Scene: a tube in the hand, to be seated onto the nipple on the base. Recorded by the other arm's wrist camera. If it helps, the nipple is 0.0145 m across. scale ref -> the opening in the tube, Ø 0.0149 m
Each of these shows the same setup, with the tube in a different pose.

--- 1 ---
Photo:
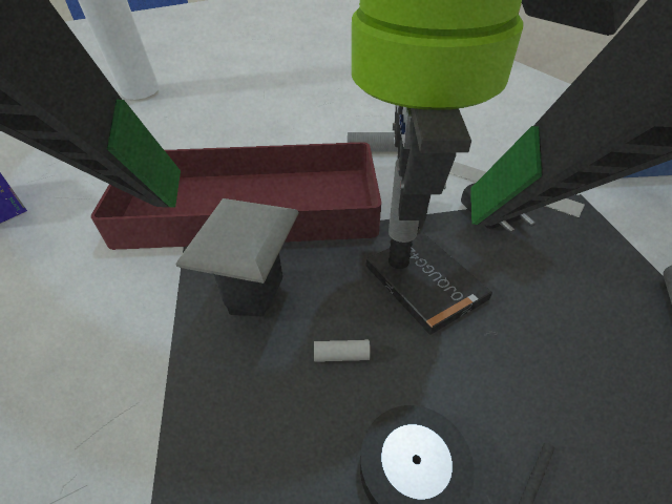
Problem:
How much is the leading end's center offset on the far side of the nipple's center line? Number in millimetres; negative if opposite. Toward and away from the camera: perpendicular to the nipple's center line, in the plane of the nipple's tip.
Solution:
0.0
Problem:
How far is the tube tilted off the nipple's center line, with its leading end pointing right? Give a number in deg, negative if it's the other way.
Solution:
0
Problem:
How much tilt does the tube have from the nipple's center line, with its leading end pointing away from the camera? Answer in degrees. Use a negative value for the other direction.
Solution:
0
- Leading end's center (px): [402, 232]
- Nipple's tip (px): [402, 236]
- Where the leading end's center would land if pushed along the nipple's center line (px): [402, 236]
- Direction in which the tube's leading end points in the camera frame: [0.02, 0.71, 0.71]

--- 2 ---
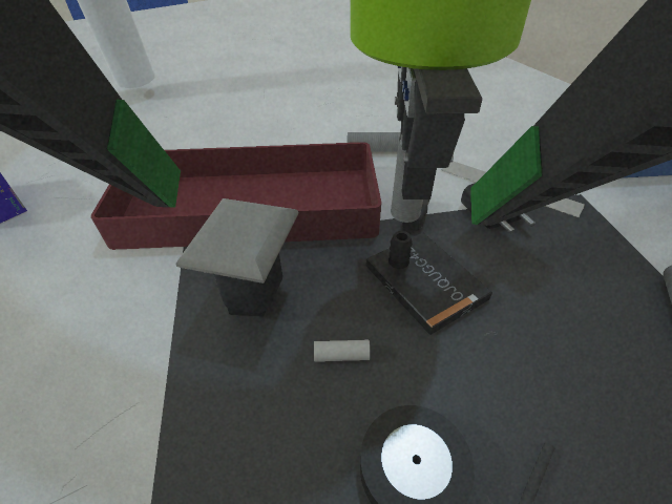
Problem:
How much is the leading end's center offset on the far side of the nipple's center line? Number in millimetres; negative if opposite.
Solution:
0.1
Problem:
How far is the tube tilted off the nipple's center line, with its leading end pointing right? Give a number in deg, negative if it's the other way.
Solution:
-1
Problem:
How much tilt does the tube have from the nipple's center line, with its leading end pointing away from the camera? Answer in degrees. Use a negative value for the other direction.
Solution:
4
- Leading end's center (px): [405, 212]
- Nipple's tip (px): [402, 236]
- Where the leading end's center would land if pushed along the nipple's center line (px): [402, 236]
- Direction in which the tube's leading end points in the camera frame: [0.02, 0.66, 0.75]

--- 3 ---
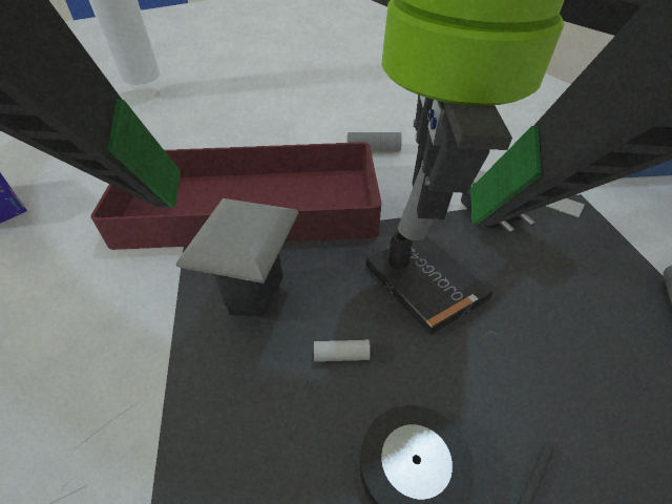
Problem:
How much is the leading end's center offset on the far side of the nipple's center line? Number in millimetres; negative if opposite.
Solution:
-1.2
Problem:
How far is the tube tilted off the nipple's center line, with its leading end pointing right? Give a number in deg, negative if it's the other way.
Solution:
-11
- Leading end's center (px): [411, 231]
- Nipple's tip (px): [402, 236]
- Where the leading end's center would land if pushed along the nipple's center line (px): [410, 239]
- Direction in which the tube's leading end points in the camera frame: [-0.17, 0.70, 0.70]

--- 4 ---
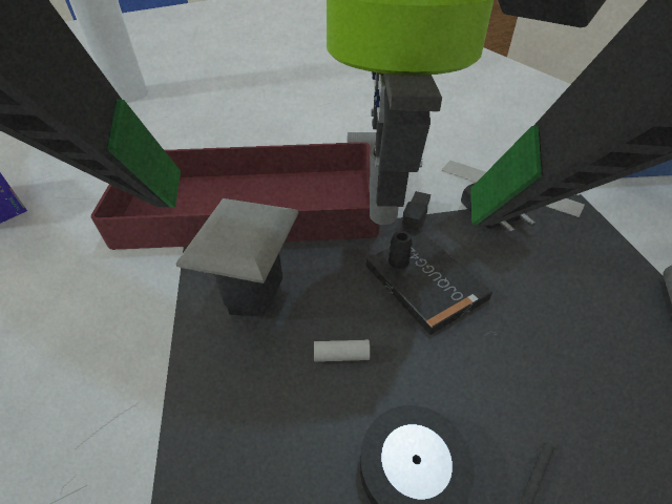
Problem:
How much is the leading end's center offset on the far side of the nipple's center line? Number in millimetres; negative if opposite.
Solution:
6.7
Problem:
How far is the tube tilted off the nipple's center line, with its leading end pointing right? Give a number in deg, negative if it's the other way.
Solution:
1
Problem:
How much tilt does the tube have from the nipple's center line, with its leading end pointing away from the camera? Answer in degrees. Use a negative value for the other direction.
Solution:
9
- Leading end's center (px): [383, 214]
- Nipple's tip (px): [402, 236]
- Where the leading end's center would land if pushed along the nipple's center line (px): [382, 227]
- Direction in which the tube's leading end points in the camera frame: [0.06, 0.59, 0.81]

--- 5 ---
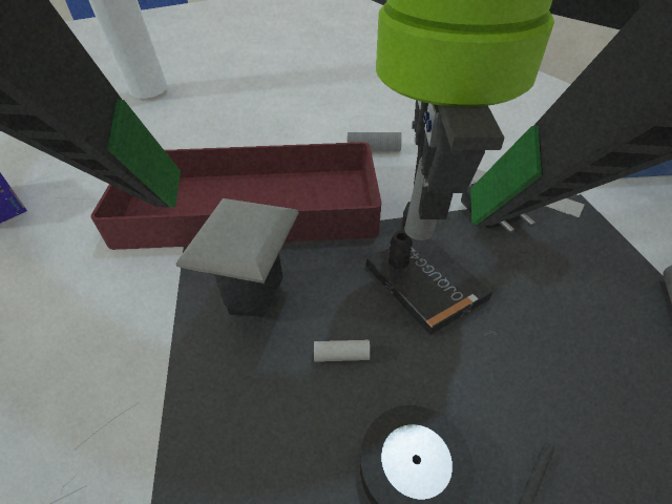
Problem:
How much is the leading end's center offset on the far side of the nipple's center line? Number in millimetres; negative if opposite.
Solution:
2.6
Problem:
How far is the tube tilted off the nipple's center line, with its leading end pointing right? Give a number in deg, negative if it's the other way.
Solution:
-3
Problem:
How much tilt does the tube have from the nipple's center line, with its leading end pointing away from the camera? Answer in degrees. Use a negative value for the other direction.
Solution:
2
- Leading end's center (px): [418, 230]
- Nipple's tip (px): [402, 236]
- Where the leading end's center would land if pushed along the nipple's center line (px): [417, 236]
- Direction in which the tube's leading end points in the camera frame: [-0.03, 0.68, 0.73]

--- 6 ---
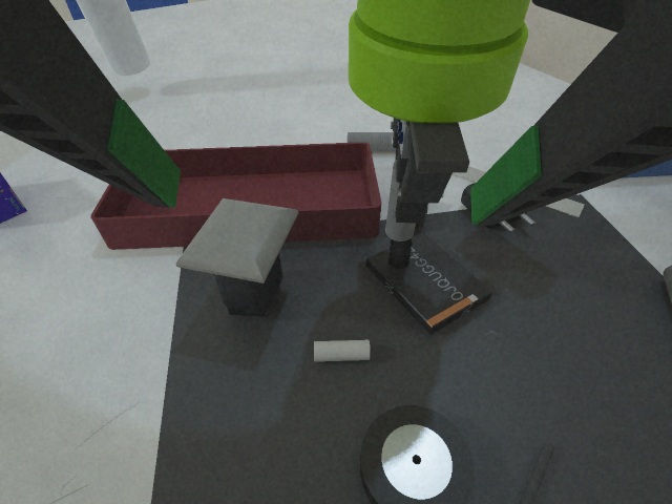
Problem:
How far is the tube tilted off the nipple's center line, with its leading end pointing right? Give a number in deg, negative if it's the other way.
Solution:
-1
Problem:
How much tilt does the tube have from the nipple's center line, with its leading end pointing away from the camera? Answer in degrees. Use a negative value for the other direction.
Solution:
5
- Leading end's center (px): [399, 231]
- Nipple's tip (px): [402, 236]
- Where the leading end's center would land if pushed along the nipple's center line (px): [398, 236]
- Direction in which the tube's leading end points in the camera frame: [0.01, 0.64, 0.76]
